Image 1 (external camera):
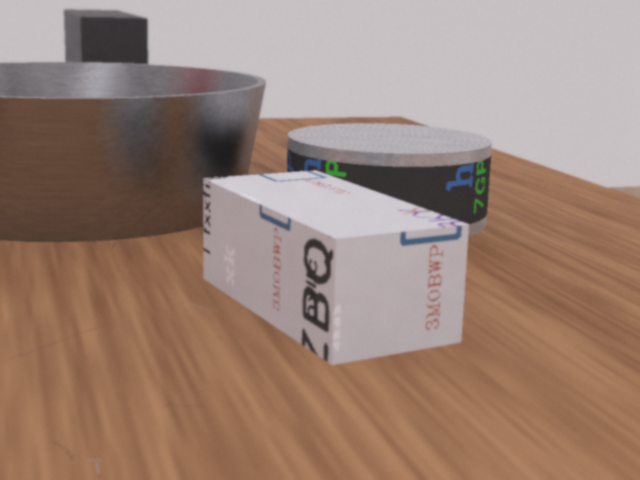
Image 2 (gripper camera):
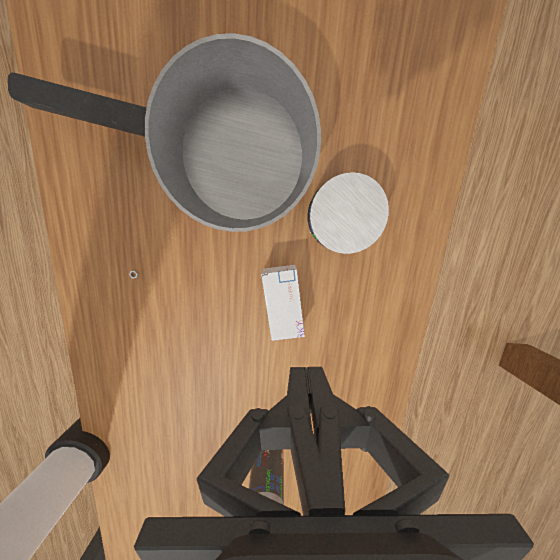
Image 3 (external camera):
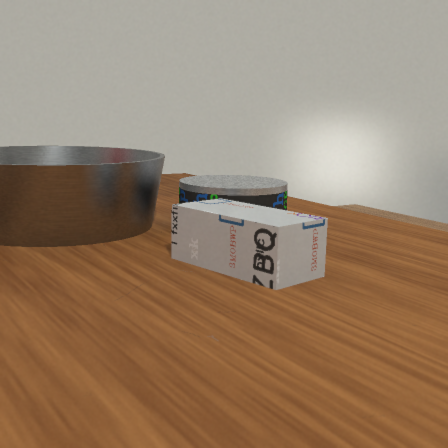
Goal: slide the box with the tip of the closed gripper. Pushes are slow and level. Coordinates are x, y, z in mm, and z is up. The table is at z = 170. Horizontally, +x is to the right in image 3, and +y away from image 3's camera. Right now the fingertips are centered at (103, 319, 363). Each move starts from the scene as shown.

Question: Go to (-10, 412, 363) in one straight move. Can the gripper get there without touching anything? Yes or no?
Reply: Yes

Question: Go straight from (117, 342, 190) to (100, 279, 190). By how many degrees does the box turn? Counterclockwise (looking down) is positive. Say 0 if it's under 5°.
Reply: 25

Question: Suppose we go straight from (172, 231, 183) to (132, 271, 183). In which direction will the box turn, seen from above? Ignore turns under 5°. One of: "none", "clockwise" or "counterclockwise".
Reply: none

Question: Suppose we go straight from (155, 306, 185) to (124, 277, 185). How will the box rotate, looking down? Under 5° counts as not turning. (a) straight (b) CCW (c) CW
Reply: c

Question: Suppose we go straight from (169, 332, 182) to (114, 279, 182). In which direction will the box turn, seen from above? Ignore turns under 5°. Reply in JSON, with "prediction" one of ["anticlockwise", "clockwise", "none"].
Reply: {"prediction": "clockwise"}

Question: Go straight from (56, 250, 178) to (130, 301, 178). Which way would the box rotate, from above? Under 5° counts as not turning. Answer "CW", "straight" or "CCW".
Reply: CCW

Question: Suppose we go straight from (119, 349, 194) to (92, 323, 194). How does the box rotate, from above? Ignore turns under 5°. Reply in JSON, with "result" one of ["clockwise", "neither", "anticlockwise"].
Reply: {"result": "anticlockwise"}

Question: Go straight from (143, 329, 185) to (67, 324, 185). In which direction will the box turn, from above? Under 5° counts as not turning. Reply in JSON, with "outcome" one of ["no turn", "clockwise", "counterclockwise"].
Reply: {"outcome": "counterclockwise"}

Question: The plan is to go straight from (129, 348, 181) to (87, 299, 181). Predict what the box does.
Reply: It slides, and turns counterclockwise by about 60° (seen from above).
